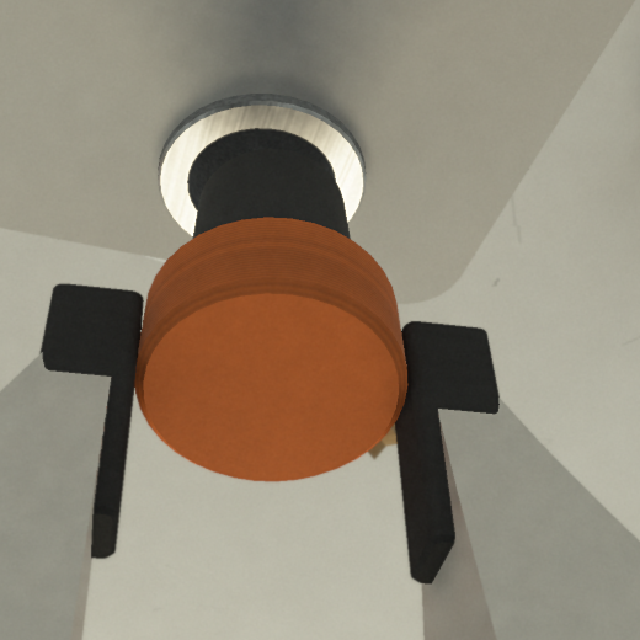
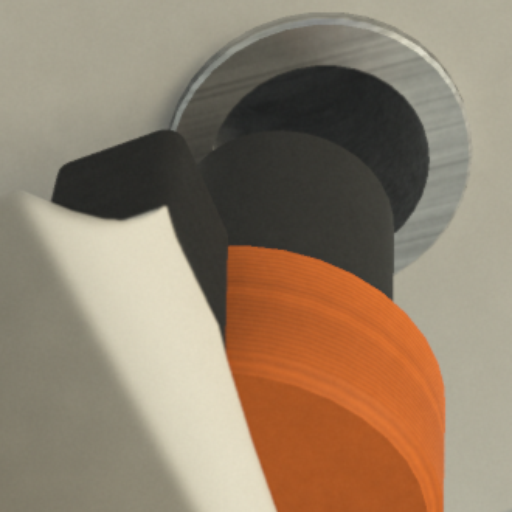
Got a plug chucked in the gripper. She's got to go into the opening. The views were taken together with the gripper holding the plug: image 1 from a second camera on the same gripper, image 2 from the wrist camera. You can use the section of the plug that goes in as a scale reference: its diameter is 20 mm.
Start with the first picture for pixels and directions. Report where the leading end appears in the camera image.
(271, 214)
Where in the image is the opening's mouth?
(261, 187)
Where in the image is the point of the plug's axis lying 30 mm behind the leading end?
(271, 369)
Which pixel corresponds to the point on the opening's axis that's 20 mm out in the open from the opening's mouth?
(260, 297)
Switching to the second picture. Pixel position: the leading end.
(285, 225)
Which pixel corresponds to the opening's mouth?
(319, 170)
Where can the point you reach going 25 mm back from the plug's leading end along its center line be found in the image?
(249, 424)
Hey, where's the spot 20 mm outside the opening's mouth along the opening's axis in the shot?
(342, 286)
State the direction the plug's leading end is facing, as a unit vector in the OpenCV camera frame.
[0.12, -0.68, 0.73]
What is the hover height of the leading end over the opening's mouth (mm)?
9.0 mm
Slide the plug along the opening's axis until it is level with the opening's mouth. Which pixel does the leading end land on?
(278, 177)
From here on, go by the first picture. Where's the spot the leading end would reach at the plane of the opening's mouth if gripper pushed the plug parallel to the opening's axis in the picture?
(271, 167)
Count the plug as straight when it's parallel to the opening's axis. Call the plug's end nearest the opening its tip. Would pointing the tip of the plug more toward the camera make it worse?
No
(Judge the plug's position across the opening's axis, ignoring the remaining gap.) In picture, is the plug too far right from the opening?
Yes
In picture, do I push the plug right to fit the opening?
No
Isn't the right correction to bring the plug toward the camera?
No
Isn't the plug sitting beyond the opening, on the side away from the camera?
No
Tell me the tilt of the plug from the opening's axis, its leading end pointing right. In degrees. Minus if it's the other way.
0
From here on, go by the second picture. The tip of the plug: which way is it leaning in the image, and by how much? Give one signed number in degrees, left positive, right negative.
-11°
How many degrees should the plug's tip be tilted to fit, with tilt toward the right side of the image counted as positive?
-11°
